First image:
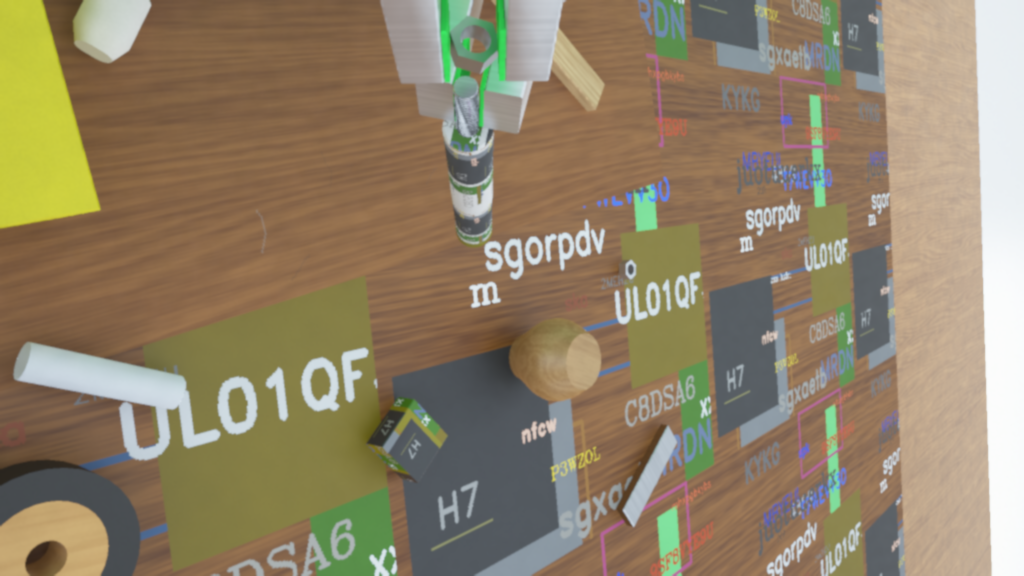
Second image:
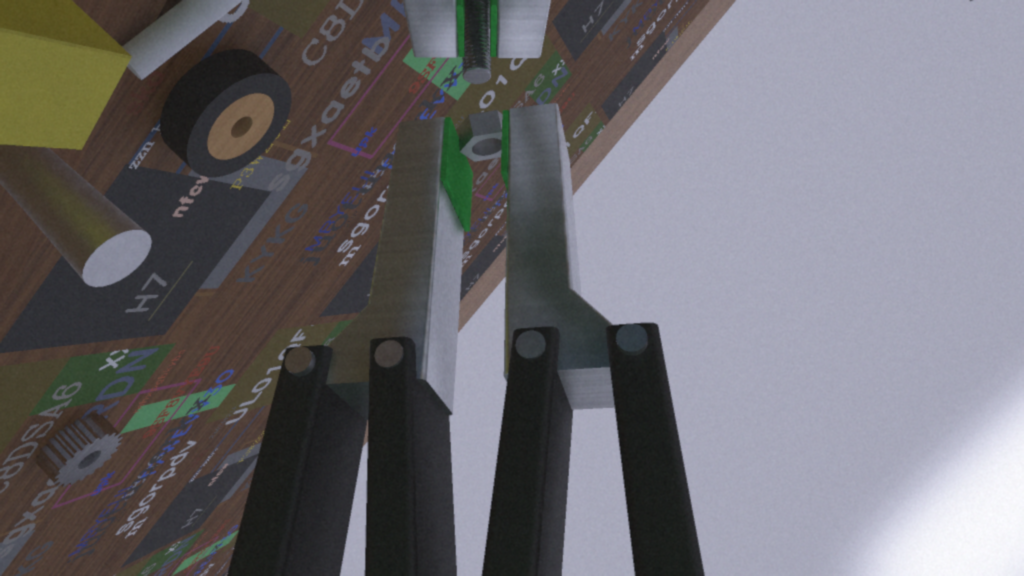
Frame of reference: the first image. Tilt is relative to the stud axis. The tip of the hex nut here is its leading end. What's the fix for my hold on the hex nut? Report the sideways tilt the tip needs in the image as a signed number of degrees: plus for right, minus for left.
11°
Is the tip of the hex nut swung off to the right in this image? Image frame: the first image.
No.
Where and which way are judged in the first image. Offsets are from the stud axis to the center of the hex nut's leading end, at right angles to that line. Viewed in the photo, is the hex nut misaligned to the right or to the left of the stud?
Right
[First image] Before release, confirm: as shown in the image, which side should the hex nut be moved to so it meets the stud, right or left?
Left
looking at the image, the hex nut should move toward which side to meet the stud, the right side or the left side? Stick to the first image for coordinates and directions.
the left side
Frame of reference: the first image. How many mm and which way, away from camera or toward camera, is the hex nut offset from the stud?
2 mm away from the camera.
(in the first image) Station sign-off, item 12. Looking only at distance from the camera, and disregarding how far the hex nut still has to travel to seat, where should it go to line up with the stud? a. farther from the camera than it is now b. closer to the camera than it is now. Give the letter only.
b
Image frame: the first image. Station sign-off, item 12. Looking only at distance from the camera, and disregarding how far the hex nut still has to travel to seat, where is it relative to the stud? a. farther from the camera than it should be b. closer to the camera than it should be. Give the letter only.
a
